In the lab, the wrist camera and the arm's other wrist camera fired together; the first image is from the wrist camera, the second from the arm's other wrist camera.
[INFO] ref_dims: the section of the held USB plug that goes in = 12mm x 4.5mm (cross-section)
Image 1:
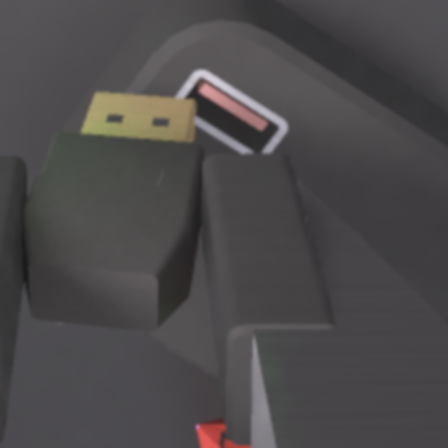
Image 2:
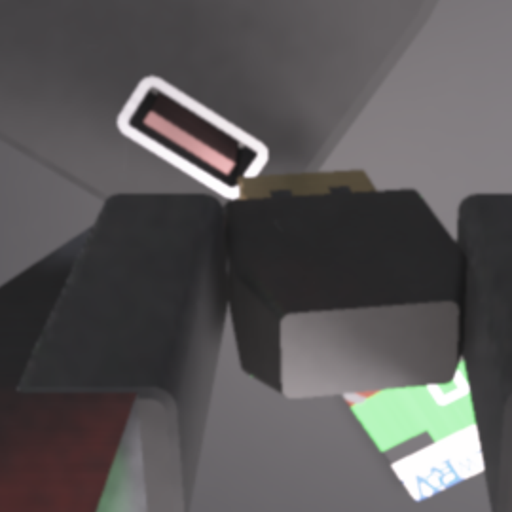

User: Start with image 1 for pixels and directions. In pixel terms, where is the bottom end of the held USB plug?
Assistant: (145, 111)

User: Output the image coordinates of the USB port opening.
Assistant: (230, 115)

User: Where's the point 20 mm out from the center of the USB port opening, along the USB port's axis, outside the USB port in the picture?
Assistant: (246, 205)

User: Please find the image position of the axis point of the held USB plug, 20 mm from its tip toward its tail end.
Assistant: (116, 214)

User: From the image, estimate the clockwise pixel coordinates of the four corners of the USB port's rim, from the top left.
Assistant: (200, 75), (281, 126), (259, 155), (178, 105)

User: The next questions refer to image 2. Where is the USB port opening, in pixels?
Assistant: (193, 138)

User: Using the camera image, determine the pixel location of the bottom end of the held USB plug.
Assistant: (301, 194)

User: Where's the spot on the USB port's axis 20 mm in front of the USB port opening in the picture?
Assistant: (165, 221)

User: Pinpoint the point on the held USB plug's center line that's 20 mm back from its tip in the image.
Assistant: (338, 277)

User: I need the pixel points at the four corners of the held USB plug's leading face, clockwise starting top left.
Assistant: (237, 175), (364, 168), (364, 213), (239, 221)

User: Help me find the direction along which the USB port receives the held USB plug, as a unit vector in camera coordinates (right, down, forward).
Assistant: [-0.01, -0.41, 0.91]

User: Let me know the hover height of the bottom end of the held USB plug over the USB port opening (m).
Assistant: 0.0056

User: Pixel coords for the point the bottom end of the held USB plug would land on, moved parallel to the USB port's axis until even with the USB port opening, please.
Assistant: (303, 173)

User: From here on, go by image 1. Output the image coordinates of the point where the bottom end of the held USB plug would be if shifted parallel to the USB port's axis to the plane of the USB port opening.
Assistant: (144, 89)

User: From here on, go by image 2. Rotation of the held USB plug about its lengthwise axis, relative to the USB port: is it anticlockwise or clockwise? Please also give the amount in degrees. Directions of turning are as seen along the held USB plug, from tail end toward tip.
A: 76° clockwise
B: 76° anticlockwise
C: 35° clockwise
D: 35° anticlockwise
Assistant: D

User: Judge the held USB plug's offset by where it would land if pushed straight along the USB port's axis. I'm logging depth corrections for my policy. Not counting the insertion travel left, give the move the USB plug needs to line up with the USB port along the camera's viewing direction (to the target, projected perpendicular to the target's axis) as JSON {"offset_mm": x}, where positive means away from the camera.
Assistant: {"offset_mm": -1.3}

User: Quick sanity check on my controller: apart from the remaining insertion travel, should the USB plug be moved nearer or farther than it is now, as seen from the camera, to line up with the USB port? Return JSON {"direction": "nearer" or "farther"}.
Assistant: {"direction": "nearer"}

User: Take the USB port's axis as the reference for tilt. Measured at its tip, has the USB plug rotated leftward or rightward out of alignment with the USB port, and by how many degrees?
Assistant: Leftward, 9°

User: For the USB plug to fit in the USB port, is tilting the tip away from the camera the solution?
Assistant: No

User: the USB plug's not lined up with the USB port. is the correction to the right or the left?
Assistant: to the left

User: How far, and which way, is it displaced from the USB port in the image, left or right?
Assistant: 11.2 mm right

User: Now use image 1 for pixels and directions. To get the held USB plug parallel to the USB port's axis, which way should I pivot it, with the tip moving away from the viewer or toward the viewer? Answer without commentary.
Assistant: Away

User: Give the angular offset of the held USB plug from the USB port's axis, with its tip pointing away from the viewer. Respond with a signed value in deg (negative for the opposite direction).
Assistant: -2

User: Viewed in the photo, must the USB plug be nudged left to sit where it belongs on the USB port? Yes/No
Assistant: No
